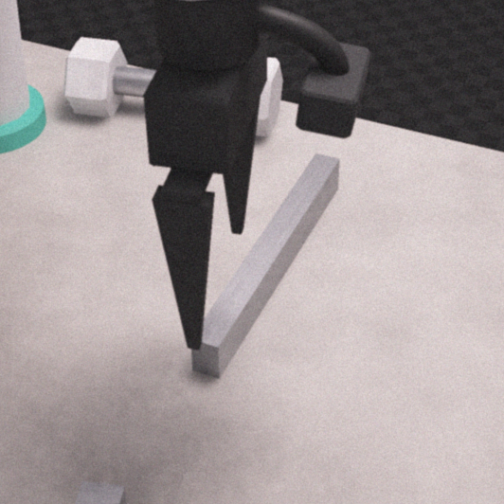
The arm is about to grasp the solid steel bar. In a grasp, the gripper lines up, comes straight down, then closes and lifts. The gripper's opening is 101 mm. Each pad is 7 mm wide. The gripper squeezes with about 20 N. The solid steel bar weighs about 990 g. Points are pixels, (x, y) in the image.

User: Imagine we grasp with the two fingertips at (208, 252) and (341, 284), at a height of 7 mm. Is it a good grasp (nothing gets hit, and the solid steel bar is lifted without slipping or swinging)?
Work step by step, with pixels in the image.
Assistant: Way in: clear.
The fingers overlap it by 22 mm from their tips.
Width at the pads: 19 mm
Once gripped, the pads press on it head-on.
Weight: about 990 g
Center of mass: (271, 256), 4 mm horizontally from the middle of where it's gripped
The pads can hold that.
Answer: Yes.
